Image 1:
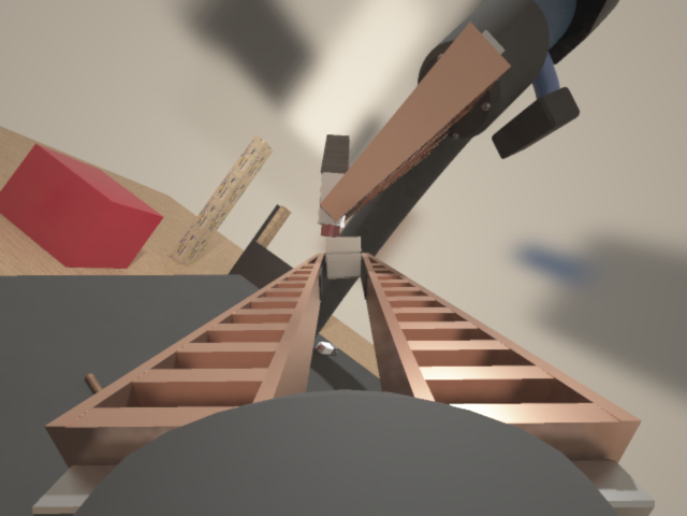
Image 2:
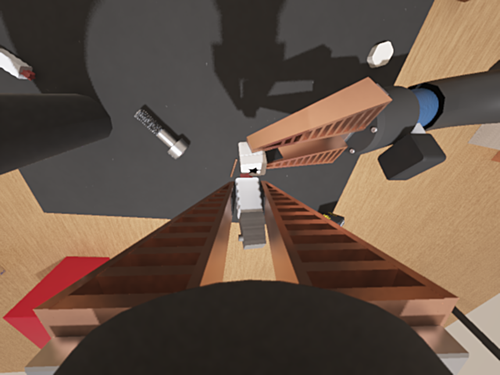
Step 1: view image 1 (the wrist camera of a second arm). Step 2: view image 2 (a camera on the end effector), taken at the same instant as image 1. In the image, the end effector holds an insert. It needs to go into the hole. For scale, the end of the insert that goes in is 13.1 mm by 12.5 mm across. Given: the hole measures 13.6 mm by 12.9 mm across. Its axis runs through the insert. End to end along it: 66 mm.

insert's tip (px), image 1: [330, 236]
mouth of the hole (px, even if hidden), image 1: [341, 237]
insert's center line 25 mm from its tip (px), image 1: [333, 200]
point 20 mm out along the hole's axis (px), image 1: [341, 207]
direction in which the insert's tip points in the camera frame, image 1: [-0.10, 0.99, 0.05]
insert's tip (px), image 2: [245, 176]
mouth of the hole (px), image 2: [253, 170]
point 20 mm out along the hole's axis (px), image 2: [256, 190]
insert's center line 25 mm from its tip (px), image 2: [248, 199]
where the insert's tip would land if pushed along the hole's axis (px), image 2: [245, 175]
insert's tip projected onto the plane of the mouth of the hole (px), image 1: [330, 238]

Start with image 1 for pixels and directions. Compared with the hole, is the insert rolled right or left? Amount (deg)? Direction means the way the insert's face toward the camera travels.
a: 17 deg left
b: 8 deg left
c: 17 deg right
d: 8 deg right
b

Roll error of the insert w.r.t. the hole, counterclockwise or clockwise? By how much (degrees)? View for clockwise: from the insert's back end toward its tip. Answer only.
clockwise, 8 deg

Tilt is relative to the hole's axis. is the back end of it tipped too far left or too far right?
right

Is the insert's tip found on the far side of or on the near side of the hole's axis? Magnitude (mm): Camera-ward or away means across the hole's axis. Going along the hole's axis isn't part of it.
far side, 7.7 mm
